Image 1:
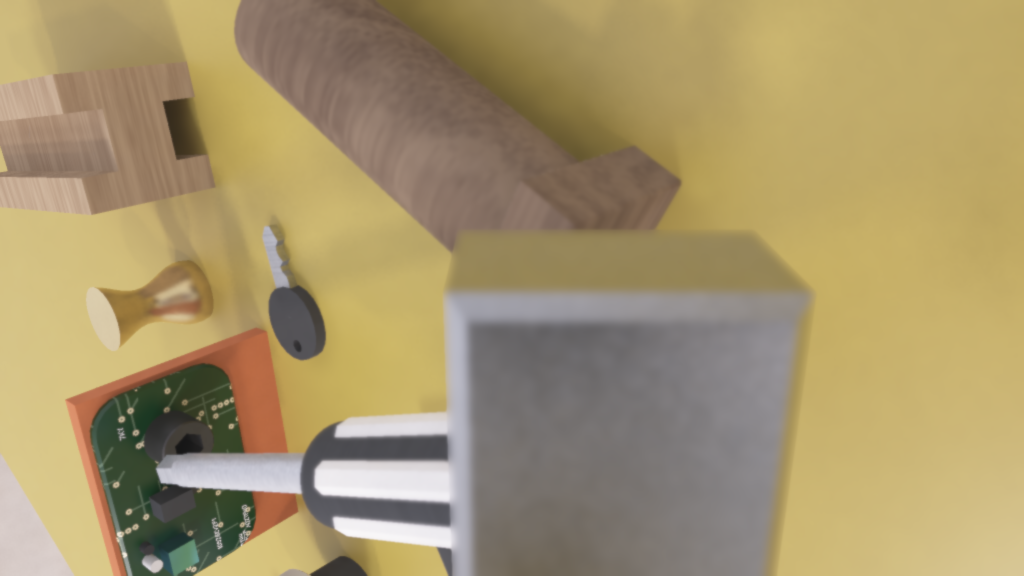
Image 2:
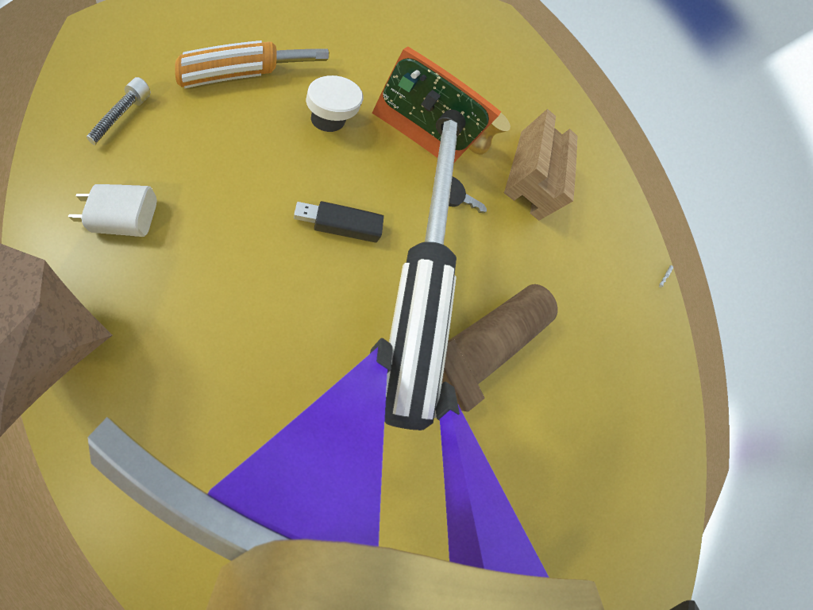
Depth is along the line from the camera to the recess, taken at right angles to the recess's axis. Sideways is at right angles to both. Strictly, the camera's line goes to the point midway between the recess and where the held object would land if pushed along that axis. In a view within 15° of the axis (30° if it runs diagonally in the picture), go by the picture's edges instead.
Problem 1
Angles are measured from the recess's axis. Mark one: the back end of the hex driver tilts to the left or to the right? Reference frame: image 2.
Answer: right
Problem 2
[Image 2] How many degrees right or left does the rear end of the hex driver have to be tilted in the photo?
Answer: 19° left.
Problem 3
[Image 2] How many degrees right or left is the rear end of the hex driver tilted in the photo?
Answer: 19° right.
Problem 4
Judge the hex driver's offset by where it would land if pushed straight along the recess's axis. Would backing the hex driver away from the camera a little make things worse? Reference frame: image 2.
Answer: No
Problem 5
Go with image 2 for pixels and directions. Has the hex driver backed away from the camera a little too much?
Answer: No
